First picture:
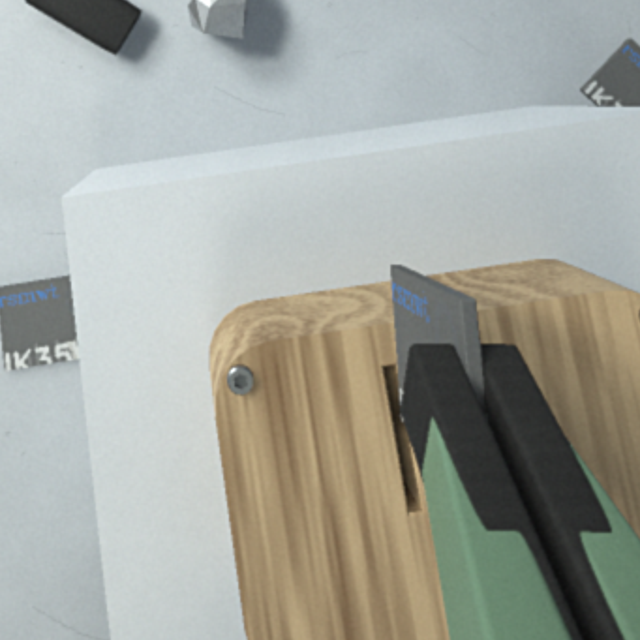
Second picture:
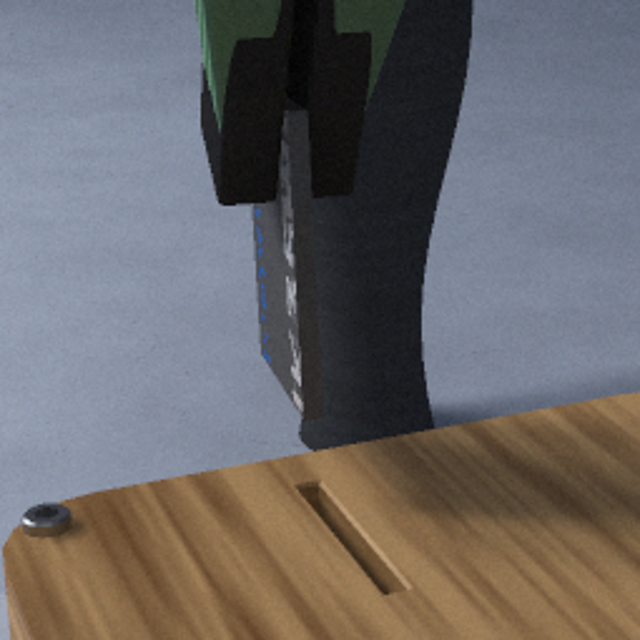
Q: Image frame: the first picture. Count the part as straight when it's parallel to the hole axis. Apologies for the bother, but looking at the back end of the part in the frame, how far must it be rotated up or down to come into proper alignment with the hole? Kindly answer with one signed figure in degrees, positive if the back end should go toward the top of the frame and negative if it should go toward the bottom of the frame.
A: -5°
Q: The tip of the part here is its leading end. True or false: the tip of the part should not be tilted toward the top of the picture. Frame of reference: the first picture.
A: False
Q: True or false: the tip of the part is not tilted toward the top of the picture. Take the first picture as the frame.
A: True
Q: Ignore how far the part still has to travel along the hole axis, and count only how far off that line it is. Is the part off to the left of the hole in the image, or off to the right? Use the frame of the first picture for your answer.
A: It's off to the left.
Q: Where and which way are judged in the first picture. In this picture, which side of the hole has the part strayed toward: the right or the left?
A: It has strayed toward the left.
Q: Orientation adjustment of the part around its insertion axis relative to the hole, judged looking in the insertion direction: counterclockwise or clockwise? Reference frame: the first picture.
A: counterclockwise
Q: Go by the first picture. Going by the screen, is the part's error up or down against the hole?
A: The error is up on the screen.
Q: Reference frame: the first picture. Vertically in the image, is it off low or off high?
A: High
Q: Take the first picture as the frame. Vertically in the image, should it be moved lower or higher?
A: Lower
